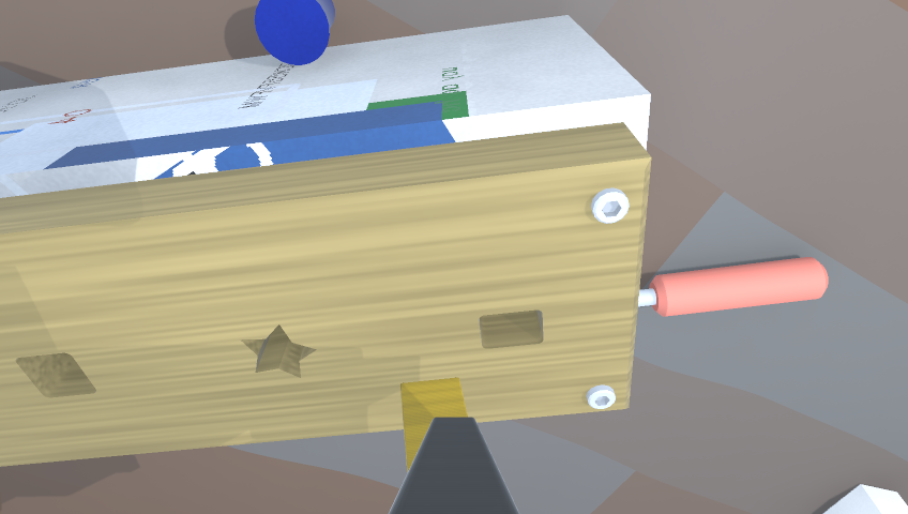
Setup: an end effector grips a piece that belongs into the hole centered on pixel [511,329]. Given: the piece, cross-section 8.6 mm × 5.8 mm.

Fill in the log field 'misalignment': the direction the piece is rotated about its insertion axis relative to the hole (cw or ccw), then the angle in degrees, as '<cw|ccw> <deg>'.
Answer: cw 7
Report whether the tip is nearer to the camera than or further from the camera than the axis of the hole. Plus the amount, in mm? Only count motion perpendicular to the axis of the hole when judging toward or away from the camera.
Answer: 3.7 mm further
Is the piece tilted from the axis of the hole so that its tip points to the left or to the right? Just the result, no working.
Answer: left
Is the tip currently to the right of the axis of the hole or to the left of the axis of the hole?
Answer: left
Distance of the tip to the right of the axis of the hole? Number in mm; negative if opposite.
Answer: -12.9
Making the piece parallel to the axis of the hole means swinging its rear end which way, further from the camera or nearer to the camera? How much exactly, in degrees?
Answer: 3° further
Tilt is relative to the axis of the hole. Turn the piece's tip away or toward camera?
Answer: toward
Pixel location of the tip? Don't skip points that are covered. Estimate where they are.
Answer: [430, 392]
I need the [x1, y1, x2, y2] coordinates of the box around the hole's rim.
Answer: [478, 309, 543, 349]
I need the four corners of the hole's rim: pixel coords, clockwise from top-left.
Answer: [478, 316], [542, 309], [543, 343], [482, 349]
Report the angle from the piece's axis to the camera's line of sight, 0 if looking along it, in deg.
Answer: 45
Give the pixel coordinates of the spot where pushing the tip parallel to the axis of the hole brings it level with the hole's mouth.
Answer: [431, 351]
